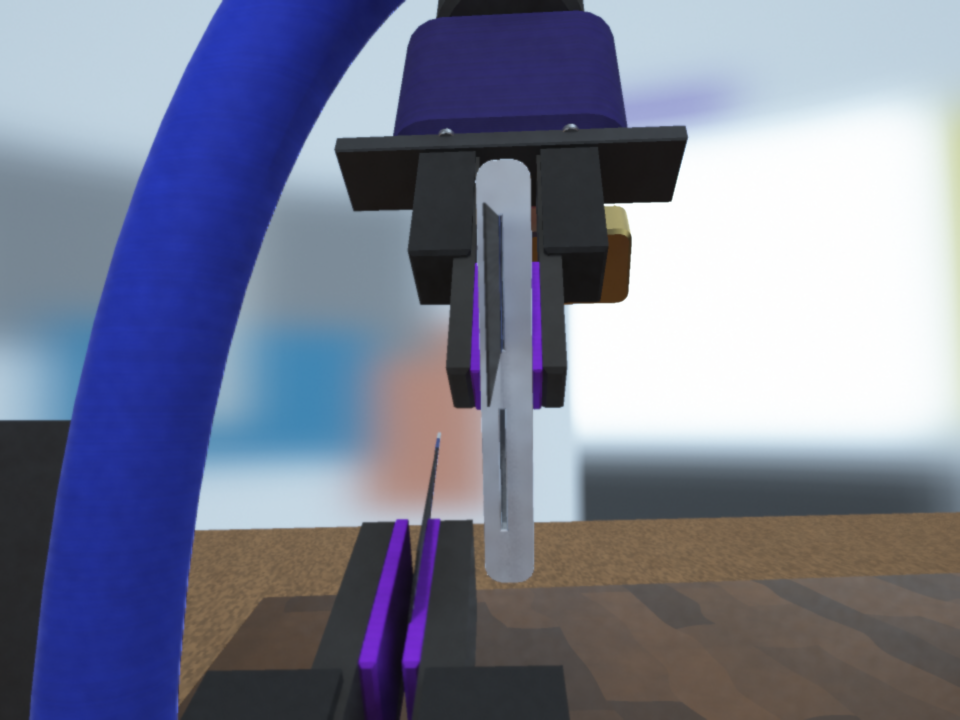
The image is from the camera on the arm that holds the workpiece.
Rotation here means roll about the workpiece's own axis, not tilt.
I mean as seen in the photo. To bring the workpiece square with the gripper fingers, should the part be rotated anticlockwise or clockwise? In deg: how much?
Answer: Anticlockwise, 9°
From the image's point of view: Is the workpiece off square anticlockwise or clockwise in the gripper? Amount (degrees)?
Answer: Clockwise, 9°
